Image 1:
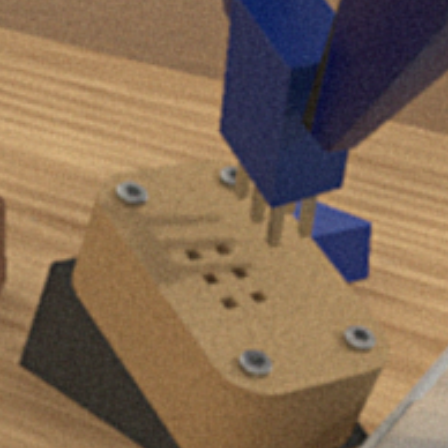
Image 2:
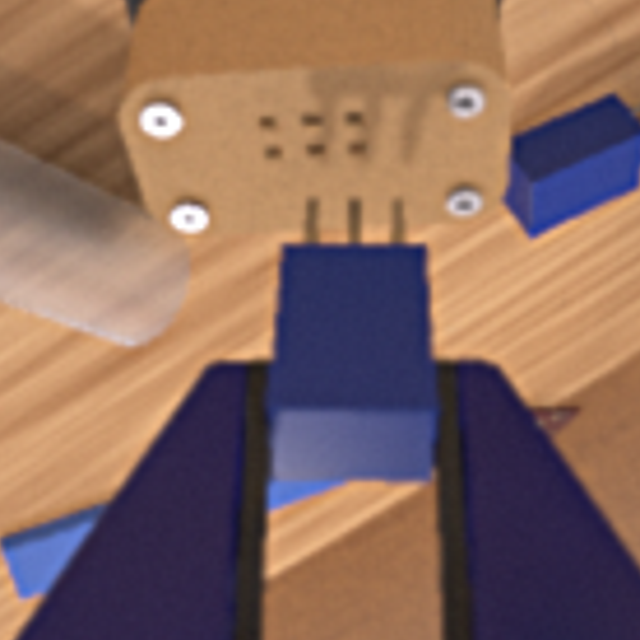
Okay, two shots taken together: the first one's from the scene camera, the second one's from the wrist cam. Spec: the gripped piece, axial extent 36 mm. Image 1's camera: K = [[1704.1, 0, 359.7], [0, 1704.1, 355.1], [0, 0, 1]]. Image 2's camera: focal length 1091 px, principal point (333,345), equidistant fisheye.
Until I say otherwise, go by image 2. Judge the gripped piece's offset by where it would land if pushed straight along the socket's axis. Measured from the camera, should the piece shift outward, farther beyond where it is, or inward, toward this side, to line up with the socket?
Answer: Inward
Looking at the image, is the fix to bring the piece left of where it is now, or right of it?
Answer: The fix is to bring it left.
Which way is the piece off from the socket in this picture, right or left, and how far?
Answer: Right, 5.1 mm
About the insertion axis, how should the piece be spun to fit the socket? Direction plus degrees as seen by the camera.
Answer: CCW 4°
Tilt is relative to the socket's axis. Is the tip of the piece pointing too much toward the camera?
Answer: No
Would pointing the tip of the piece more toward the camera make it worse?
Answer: No
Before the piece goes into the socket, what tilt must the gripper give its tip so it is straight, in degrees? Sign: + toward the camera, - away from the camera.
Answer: +13°
